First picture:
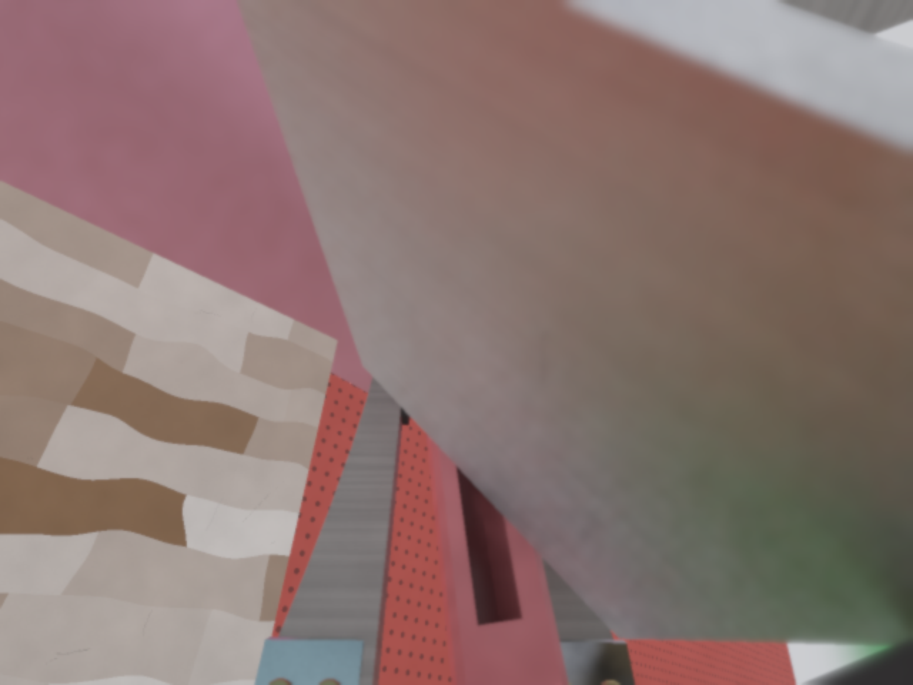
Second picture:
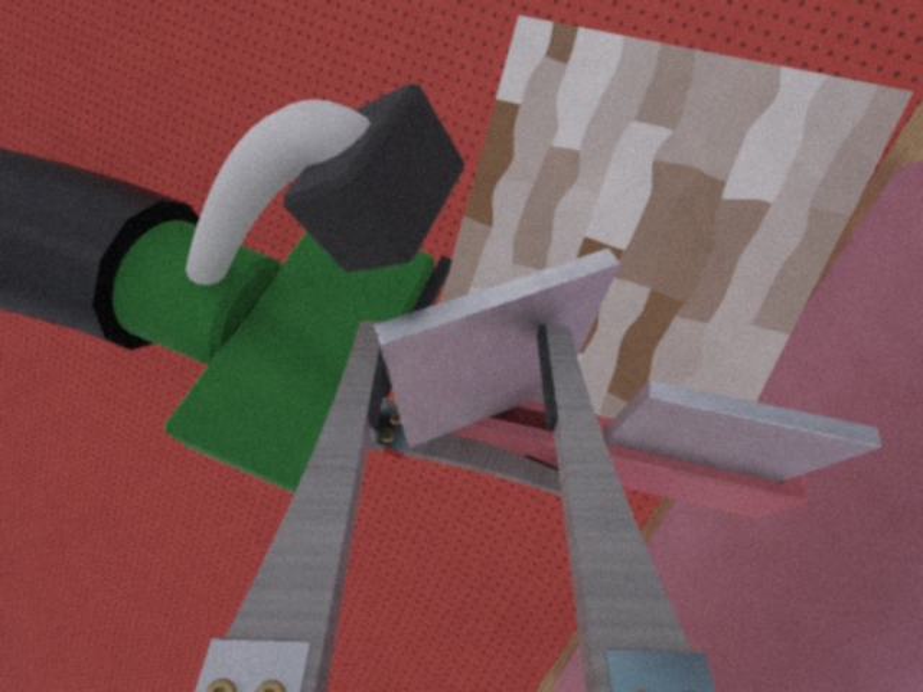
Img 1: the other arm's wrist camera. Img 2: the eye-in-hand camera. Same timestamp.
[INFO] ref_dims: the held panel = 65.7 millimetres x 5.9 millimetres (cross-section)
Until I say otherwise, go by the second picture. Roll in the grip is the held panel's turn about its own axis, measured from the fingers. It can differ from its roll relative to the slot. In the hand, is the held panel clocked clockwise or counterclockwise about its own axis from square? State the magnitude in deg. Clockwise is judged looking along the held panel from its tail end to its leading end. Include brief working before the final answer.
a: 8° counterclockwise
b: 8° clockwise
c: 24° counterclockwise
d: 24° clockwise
Across its leading end, its midline runs from [407, 440] to [560, 381]
Square in the fingers, that would run from [402, 408] to [570, 412]
So it's rolled about 24° counterclockwise
So: c
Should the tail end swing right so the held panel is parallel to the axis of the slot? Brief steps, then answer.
Leading end at [486, 410]
50 mm back along its center line: [495, 345]
If it were straight, that would be at [498, 351]
The difference has a component of 4.5 px left
At about 3.34 px/mm, that's 4.5 / 3.34 = 1.3 mm
Its tail end leans asin(1.3 / 50) = 1° that way, so its leading end points right
So: yes
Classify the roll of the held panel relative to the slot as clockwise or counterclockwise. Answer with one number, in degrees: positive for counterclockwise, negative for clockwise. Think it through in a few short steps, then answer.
Across its leading end, its midline runs from [407, 440] to [560, 381]
Matched to the slot, that would run from [406, 393] to [570, 428]
So it's rolled about 35° counterclockwise
So: 35
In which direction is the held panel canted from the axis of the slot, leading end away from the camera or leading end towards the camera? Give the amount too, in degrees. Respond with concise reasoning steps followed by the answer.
If it were straight, the held panel would be seen about 21° from end-on
It's seen about 23° from end-on
Its tail end leans 23 - 21 = 2° away from the camera, so its leading end points towards the camera
So: towards, 2°
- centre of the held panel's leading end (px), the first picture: [482, 470]
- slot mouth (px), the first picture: [468, 424]
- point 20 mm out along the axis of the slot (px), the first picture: [475, 373]
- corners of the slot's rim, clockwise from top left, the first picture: [432, 295], [462, 293], [522, 618], [477, 625]
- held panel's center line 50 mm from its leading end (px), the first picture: [509, 308]
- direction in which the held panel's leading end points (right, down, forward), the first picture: [0.00, 0.54, 0.84]
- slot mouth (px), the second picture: [510, 413]
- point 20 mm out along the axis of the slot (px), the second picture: [517, 394]
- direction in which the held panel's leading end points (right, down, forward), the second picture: [-0.01, 0.51, 0.86]
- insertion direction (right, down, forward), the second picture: [-0.02, 0.47, 0.88]
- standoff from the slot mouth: 0.6 mm
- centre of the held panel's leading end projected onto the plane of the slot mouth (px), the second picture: [486, 410]
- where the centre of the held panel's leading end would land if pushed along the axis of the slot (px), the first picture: [482, 471]
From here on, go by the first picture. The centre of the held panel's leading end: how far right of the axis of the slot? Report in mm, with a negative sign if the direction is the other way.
4.2
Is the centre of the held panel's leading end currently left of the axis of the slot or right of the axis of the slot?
right
